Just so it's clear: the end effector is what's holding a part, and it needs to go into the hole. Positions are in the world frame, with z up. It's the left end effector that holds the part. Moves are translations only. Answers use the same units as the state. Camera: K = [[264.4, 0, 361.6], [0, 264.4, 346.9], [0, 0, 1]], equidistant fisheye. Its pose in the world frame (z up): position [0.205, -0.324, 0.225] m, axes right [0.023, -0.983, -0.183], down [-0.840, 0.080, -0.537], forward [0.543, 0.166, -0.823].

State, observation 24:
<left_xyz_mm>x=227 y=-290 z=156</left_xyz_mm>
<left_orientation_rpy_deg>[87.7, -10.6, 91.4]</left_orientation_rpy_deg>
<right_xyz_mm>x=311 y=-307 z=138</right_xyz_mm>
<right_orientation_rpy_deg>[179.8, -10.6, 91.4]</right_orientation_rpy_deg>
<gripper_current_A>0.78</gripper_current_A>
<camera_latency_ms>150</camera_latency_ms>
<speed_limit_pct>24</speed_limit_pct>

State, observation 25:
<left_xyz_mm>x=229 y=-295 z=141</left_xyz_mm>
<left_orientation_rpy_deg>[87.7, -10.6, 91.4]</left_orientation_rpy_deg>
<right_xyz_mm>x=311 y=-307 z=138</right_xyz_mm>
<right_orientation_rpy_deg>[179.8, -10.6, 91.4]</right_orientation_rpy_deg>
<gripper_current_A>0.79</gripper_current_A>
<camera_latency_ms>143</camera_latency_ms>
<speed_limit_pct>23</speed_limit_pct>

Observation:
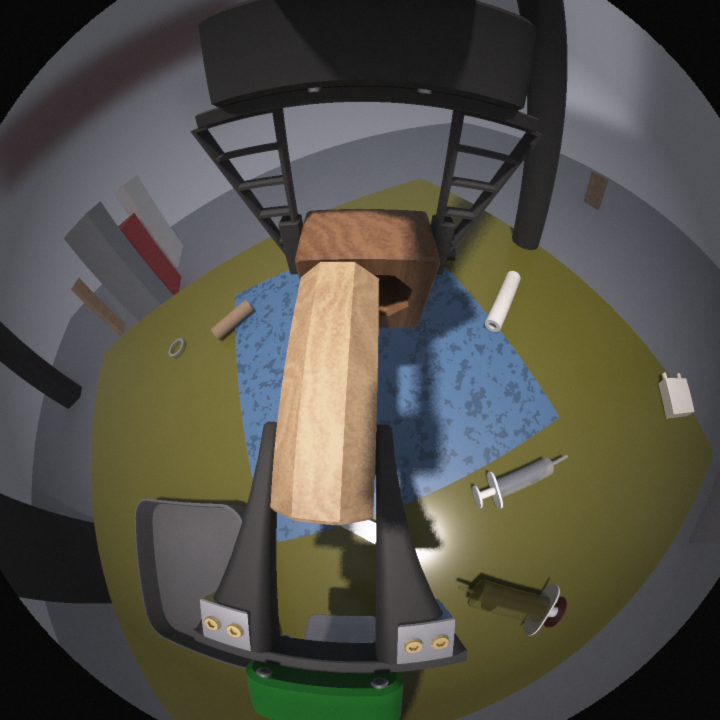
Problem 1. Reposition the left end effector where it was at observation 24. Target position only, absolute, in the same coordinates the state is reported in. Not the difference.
x=227 y=-290 z=156

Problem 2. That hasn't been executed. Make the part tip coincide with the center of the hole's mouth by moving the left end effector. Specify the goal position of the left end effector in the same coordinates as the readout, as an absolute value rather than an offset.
x=233 y=-308 z=126
